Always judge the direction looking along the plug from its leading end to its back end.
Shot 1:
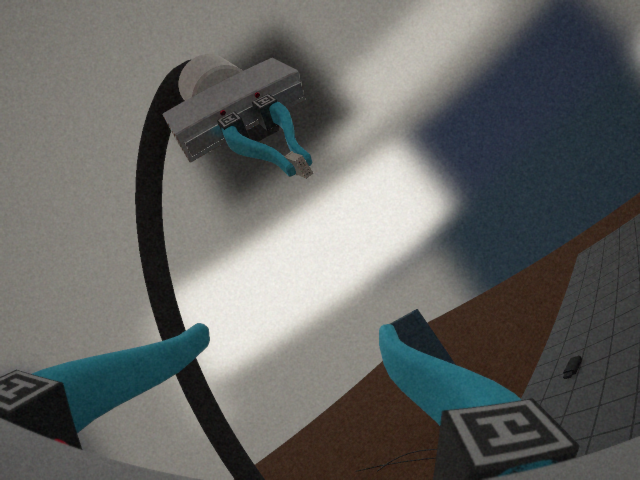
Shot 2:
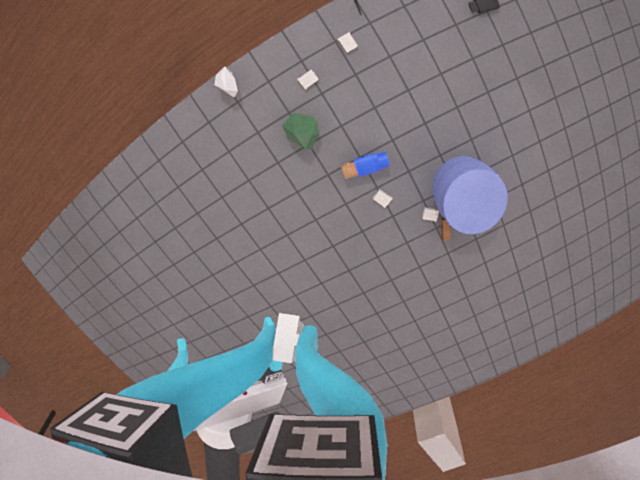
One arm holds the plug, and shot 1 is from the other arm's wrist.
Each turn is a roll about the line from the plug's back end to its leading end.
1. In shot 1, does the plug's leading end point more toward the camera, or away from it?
toward
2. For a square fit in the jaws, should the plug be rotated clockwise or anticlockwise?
clockwise
